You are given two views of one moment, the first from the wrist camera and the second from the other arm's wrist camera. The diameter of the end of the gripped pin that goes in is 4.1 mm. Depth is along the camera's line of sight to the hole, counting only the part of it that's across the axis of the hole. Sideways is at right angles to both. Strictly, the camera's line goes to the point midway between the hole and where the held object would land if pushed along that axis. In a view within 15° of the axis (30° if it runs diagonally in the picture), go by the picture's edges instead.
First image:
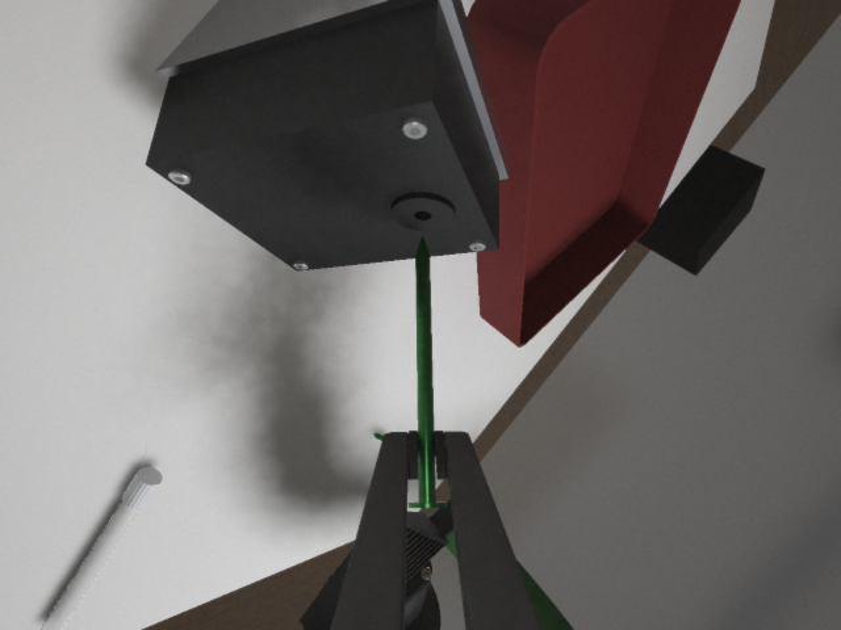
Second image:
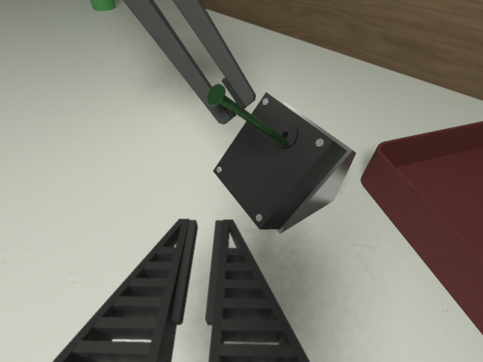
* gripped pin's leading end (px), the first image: x=422, y=237
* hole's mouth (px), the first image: x=422, y=215
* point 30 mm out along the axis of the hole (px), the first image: x=416, y=323
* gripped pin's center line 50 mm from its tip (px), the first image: x=425, y=416
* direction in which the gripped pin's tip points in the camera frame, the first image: [-0.02, -0.94, 0.33]
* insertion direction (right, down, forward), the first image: [0.05, -0.95, 0.32]
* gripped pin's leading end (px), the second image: x=289, y=145
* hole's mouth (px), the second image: x=284, y=135
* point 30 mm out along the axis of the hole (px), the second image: x=258, y=120
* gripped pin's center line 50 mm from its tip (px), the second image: x=244, y=114
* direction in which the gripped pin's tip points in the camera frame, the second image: [0.57, 0.18, 0.80]
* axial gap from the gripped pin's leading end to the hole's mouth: 1.6 mm
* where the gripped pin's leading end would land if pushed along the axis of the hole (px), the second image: x=290, y=146
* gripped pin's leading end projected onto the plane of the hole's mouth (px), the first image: x=422, y=232

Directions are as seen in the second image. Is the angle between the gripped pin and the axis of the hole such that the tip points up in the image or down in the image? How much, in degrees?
down, 4°

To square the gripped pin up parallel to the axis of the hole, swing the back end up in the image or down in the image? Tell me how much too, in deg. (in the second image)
down, 4°

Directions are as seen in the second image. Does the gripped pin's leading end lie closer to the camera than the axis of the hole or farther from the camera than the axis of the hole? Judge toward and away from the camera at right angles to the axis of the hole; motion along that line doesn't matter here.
closer

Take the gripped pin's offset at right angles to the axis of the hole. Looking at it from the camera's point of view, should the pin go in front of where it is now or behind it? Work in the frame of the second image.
behind

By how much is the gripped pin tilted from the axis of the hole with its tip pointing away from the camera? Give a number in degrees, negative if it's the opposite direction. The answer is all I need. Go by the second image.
1

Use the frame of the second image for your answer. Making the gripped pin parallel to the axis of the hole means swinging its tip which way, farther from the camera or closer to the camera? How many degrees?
closer, 1°

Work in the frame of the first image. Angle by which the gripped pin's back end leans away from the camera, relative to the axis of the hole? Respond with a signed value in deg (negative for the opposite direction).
-1
